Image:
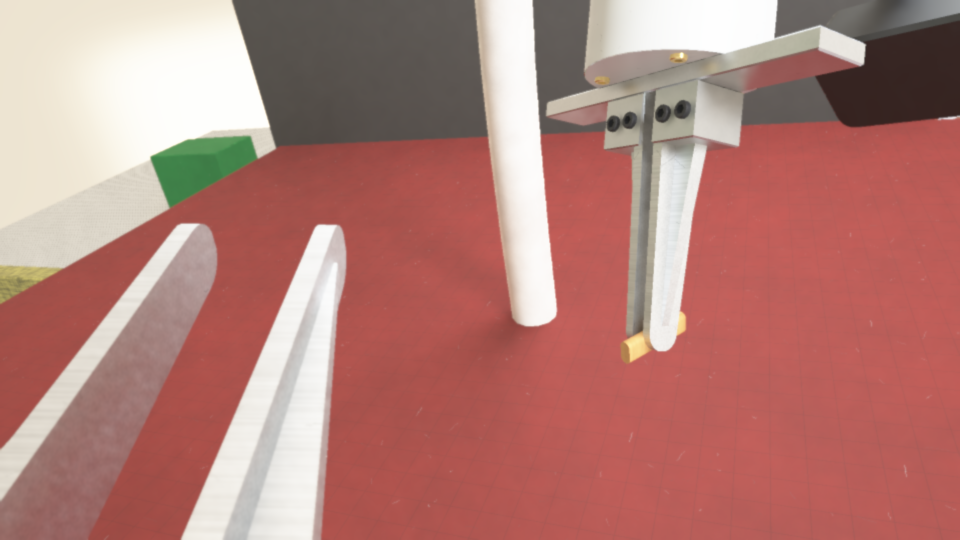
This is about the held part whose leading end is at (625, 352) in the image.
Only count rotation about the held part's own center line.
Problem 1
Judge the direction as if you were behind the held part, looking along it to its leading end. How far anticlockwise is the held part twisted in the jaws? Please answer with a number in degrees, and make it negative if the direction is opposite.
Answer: 16
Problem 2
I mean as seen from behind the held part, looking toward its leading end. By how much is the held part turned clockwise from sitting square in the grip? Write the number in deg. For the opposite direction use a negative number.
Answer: -16
